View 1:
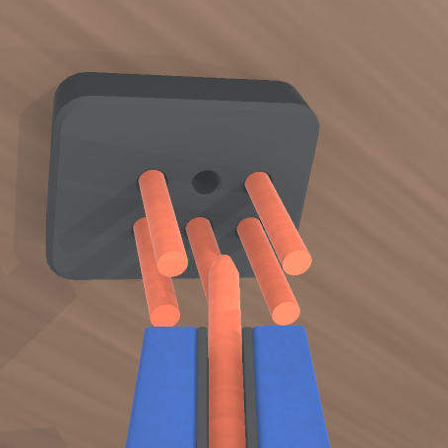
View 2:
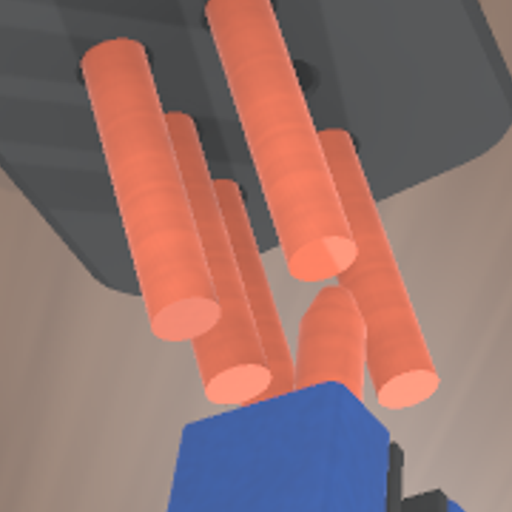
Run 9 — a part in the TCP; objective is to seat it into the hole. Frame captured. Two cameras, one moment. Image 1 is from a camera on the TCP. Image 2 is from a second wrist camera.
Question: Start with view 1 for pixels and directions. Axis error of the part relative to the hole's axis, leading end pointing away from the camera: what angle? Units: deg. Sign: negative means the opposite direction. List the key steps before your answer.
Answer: If it were straight, the part would be seen about 40° from end-on
It's seen about 53° from end-on
Its back end leans 53 - 40 = 13° away from the camera, so its leading end points towards the camera
So: -13
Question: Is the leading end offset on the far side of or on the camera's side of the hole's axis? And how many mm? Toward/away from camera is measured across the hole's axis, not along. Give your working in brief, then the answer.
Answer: View 1: leading end at (223, 259), hole at (206, 183)
View 2: leading end at (335, 295), hole at (284, 85)
Let g be the gap along the axis, d the offset away from view 1's camera, and s the offset to the right in view 1
s ≈ -1.5 mm
In view 1 it looks 10.6 mm out along the axis: 0.56 g + 0.83 d + 0.01 s = 10.6
In view 2 it looks -1.3 mm across the axis (right is positive): -0.84 d + 0.54 s = -1.3
Solving: g = 18.1 mm, d = 0.6 mm
So: 0.6 mm to the far side
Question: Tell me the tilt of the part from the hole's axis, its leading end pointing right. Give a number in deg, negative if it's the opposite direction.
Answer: 15
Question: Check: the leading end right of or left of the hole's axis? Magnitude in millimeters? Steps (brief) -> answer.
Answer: Leading end at (223, 259), hole at (206, 183)
Gap along the axis ≈ 18.1 mm
Pushed straight in, it lands at (198, 189)
Its miss has a component of 9.0 px left
Scale that way ≈ 6.19 px/mm
Offset = 9.0 / 6.19 = 1.5 mm
So: 1.5 mm left
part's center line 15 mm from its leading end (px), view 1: (225, 359)
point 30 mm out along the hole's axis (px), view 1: (253, 310)
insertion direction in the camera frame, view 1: [-0.18, -0.39, 0.90]
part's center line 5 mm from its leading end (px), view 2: (330, 361)
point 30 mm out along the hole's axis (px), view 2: (412, 455)
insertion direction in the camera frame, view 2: [-0.31, -0.72, 0.62]
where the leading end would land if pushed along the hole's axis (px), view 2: (263, 83)
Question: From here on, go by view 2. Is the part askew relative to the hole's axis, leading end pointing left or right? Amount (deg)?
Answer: 18° right
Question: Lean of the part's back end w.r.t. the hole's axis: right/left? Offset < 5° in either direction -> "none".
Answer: left
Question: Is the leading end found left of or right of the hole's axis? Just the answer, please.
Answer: left
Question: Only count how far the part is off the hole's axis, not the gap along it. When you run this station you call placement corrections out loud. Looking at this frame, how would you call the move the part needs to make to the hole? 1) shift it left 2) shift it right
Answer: 2
